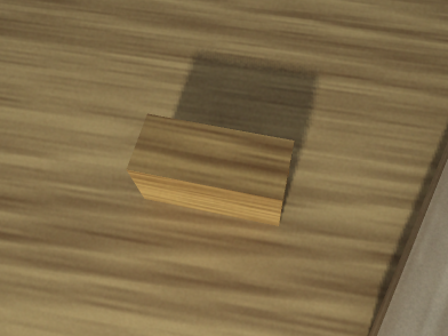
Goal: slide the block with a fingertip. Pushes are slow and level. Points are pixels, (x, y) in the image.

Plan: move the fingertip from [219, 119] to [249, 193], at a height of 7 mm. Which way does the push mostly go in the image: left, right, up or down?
down

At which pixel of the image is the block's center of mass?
[214, 171]

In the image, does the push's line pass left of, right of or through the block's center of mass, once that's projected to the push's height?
Right of it

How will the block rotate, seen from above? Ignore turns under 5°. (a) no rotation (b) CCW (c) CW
c
